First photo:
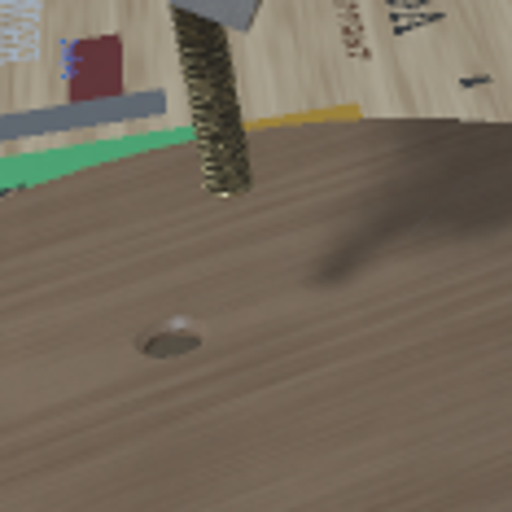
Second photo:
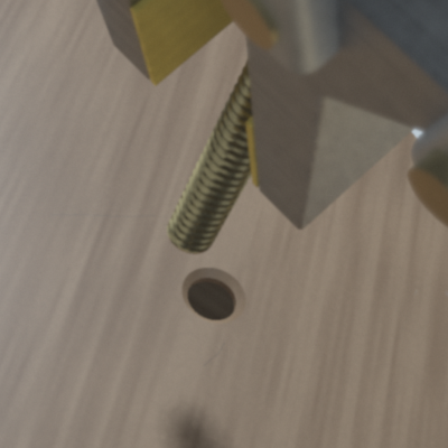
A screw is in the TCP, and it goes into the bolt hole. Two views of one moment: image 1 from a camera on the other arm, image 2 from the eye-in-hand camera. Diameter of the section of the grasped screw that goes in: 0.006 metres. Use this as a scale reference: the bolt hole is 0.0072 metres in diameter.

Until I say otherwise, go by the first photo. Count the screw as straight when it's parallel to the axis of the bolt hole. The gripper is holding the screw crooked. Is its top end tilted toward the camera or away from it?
away
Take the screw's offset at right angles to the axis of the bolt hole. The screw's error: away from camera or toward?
Toward the camera.
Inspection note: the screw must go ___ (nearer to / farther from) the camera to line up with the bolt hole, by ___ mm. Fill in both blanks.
Farther from, 5 mm
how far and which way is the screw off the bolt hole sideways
10 mm right
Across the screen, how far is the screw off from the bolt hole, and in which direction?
10 mm to the right
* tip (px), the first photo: x=229, y=188
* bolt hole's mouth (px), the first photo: x=171, y=337
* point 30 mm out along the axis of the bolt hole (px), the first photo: x=121, y=118
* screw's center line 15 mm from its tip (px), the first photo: x=207, y=70
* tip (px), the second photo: x=189, y=234
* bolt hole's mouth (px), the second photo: x=214, y=294
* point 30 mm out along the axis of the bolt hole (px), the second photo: x=286, y=157
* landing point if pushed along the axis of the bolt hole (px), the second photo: x=147, y=326
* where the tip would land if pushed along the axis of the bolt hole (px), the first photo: x=261, y=340
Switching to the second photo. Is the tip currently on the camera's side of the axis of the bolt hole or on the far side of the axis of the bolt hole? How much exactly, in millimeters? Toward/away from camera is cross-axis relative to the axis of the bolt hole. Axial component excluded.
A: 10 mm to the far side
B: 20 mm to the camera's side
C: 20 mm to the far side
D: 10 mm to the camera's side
D
